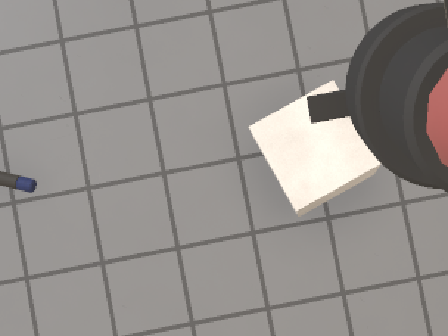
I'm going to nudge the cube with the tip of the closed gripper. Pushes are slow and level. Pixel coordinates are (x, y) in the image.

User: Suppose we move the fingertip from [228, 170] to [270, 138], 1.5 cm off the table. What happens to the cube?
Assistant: It slides, and turns clockwise by about 15° (seen from above).
